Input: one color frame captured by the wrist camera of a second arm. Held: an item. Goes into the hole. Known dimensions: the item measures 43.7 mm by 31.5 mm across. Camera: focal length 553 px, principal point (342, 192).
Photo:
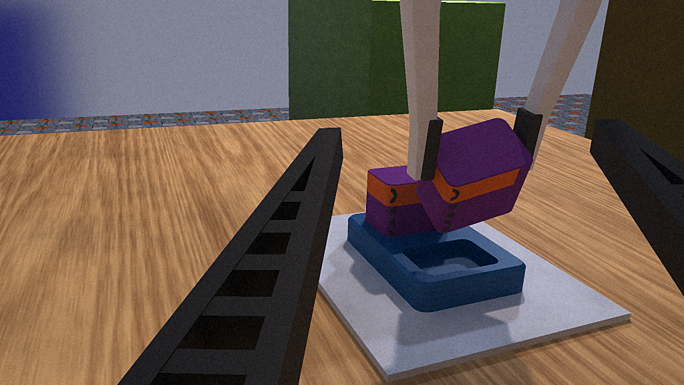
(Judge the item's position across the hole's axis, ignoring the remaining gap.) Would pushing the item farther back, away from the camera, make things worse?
Yes
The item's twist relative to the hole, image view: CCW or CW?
CW
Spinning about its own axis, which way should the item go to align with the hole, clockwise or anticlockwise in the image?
It should go anticlockwise.
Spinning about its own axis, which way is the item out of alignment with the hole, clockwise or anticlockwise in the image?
It's out clockwise.
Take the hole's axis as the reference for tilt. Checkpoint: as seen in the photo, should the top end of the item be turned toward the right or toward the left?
left
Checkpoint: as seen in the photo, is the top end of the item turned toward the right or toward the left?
right
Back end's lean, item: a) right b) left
a
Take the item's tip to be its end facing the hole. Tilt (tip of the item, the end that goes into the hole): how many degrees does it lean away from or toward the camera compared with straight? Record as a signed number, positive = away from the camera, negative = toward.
34°
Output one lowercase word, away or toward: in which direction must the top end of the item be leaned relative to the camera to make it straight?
away
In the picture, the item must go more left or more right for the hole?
More left
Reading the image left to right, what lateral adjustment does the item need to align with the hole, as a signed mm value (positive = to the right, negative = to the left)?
-4 mm
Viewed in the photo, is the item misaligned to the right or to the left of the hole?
Right
